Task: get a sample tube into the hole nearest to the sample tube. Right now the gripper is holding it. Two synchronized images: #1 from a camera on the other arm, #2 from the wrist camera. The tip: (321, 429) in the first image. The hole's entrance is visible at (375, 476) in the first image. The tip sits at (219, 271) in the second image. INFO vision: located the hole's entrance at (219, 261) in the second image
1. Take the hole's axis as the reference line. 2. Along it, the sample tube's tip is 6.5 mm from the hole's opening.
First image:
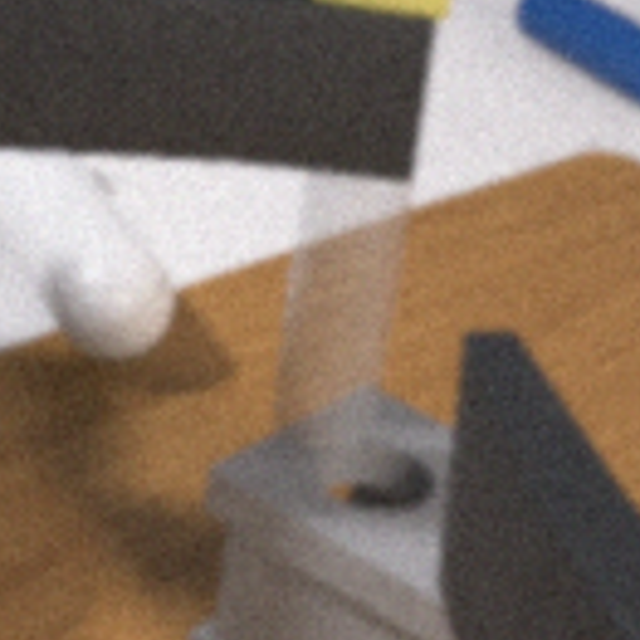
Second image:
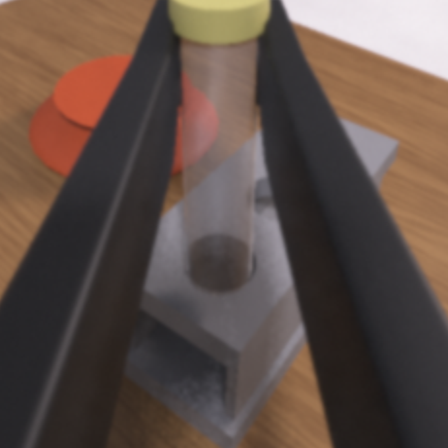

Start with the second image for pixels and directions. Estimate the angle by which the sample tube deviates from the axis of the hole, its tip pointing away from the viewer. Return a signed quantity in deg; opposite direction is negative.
0
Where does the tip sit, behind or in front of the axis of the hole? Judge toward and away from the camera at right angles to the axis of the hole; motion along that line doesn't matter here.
in front
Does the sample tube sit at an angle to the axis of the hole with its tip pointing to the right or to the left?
right
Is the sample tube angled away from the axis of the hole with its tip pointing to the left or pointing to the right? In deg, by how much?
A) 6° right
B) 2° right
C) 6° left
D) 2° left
B
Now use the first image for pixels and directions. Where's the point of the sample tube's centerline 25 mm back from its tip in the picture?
(344, 276)
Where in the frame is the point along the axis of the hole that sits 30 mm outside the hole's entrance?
(406, 299)
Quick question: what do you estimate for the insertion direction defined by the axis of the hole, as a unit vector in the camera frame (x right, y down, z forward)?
[-0.07, 0.84, 0.54]
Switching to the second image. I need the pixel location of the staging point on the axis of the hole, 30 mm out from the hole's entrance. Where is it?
(224, 166)
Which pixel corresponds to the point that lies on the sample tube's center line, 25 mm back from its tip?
(219, 188)
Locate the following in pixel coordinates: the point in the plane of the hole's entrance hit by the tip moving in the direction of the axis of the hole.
(218, 291)
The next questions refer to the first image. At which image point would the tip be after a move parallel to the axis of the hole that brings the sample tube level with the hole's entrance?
(315, 466)
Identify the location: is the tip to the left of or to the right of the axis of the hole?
left
